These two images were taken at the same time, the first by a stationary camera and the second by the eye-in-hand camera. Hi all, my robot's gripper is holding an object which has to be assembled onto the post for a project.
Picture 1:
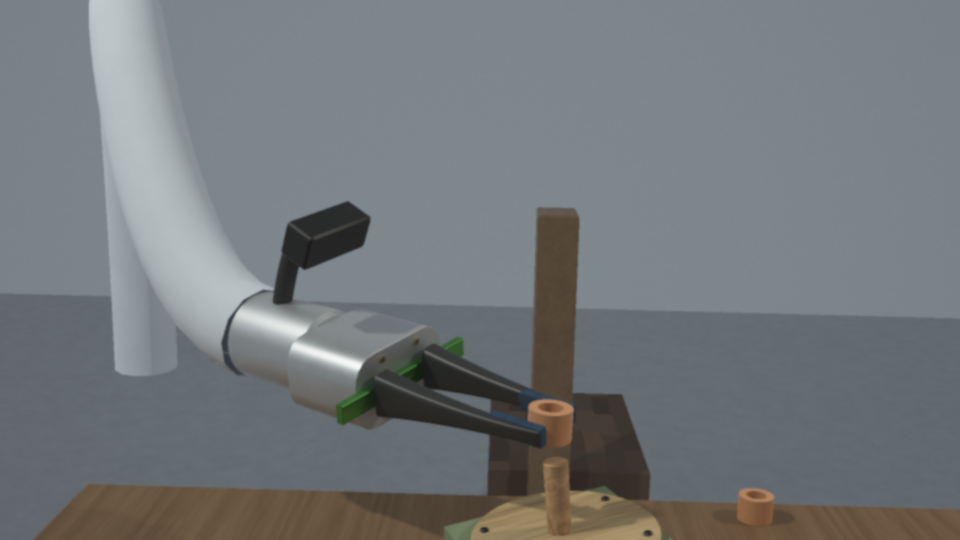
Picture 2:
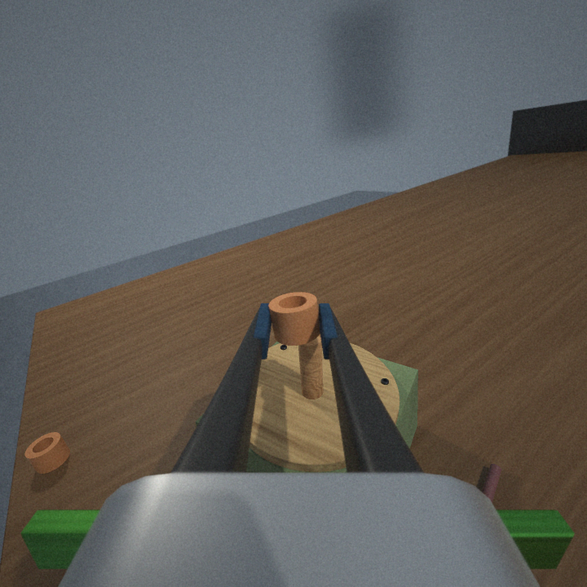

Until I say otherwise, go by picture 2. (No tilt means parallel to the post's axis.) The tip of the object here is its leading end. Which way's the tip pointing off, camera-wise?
Toward the camera.
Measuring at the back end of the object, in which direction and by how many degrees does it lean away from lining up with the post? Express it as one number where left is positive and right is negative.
+4°
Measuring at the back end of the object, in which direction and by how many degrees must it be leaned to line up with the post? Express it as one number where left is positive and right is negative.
-4°
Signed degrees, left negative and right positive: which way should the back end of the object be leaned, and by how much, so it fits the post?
+4°
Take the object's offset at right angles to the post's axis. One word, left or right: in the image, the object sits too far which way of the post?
left
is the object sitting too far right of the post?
no
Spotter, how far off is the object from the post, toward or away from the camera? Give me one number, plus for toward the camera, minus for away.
+8 mm
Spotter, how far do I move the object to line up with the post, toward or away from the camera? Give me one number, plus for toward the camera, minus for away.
-8 mm
